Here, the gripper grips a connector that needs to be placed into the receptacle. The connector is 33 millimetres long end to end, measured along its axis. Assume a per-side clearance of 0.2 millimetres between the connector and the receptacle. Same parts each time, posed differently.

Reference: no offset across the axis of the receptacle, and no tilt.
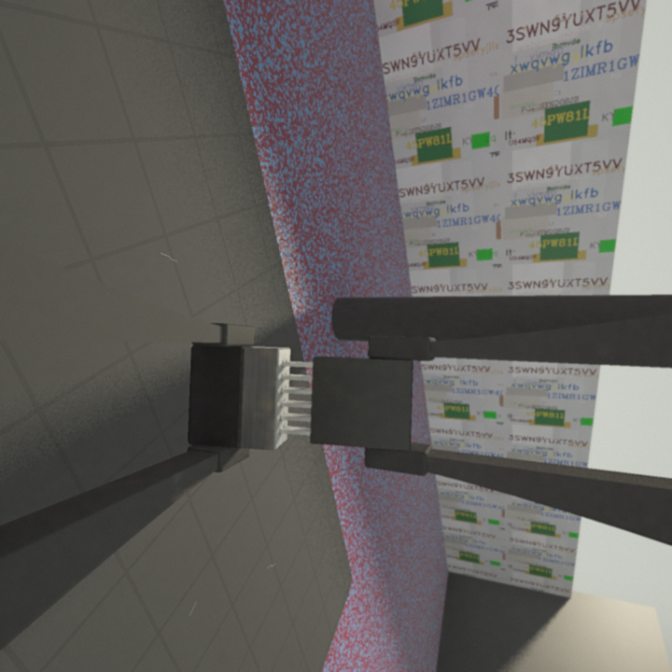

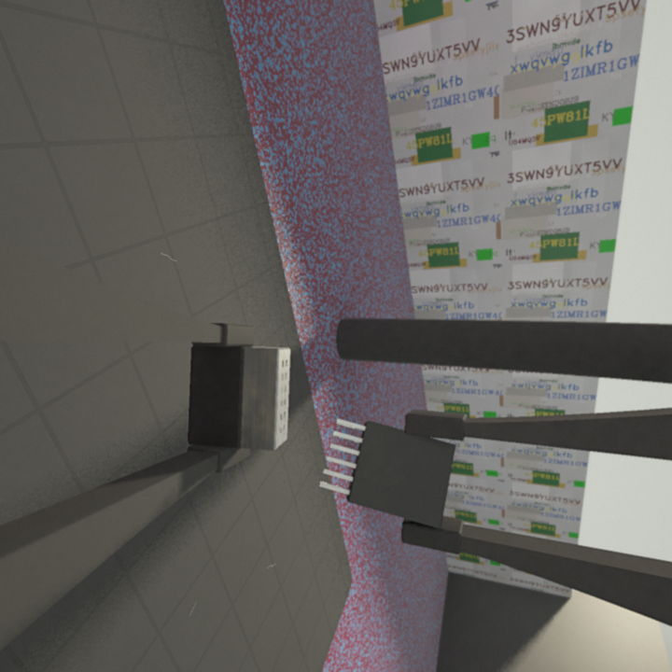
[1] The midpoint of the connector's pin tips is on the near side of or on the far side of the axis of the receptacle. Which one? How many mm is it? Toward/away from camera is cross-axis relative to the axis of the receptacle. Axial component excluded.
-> far side, 10.9 mm
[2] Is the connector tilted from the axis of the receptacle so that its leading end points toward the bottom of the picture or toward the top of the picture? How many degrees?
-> up, 12°
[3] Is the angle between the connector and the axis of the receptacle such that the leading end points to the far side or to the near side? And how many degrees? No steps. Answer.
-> near side, 9°
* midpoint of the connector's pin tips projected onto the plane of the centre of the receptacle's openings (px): (288, 449)
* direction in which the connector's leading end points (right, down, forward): [-0.96, -0.26, 0.04]

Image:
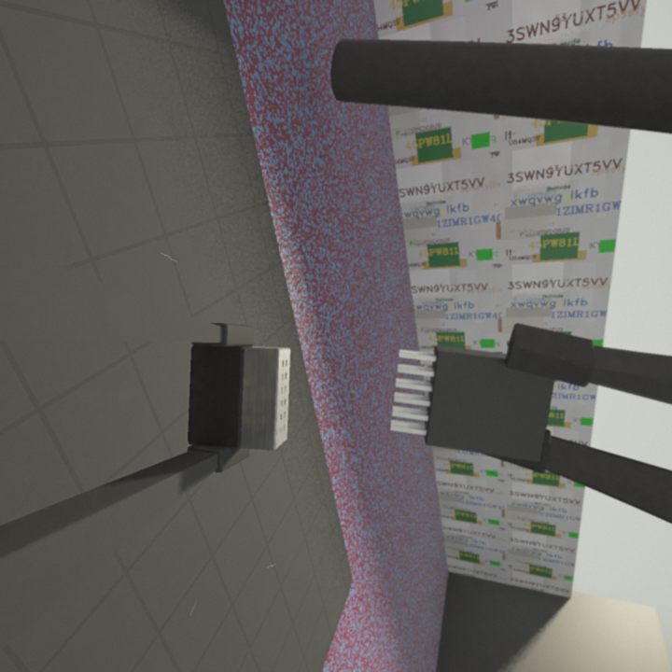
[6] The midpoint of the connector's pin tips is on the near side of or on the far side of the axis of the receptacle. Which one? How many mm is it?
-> near side, 8.6 mm
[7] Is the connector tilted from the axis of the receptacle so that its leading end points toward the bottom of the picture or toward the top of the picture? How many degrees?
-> up, 5°
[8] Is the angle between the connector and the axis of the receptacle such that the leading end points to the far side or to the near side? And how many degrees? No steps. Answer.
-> near side, 1°
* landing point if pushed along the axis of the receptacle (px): (275, 383)
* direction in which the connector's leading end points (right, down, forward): [-0.98, -0.11, 0.14]
